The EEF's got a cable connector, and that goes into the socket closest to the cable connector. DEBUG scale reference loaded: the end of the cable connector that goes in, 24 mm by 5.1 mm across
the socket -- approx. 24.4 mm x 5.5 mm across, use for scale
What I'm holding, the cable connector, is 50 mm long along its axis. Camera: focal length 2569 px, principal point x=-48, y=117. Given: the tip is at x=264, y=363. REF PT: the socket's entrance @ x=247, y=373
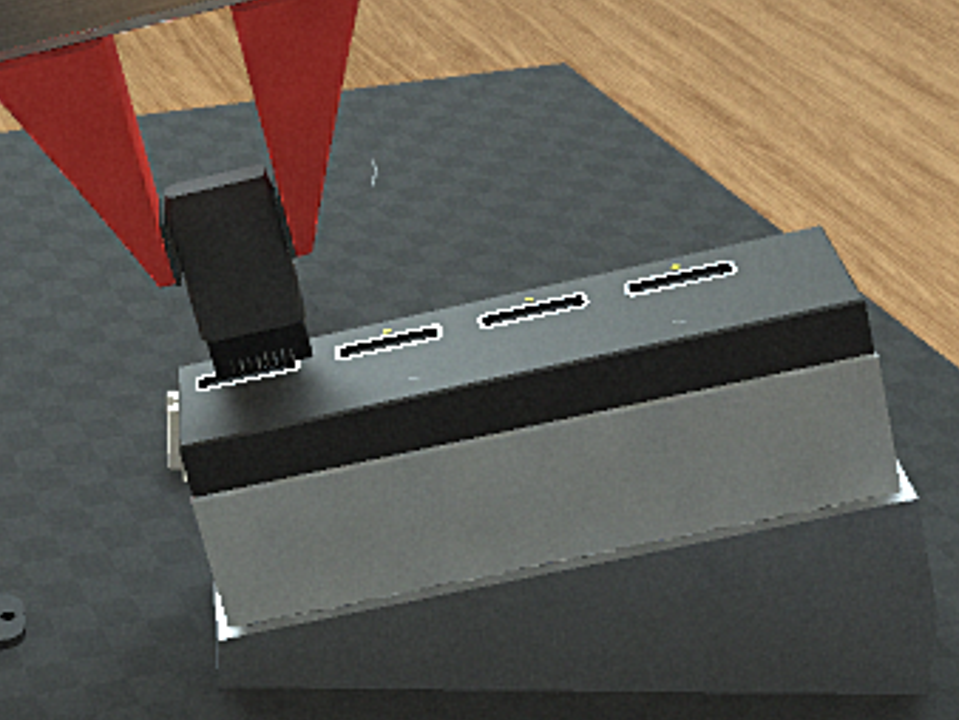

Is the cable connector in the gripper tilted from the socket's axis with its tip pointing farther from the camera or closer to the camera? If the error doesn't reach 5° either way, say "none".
none
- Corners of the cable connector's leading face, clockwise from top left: x=216, y=369, x=312, y=348, x=313, y=358, x=216, y=379
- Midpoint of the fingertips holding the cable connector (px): x=235, y=259
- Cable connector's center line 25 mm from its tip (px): x=239, y=274
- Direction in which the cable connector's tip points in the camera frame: [0.28, 0.90, 0.35]
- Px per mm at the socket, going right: 4.1
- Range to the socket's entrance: 63.8 cm
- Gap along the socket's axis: 3.1 mm
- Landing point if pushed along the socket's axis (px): x=267, y=374
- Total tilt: 0°
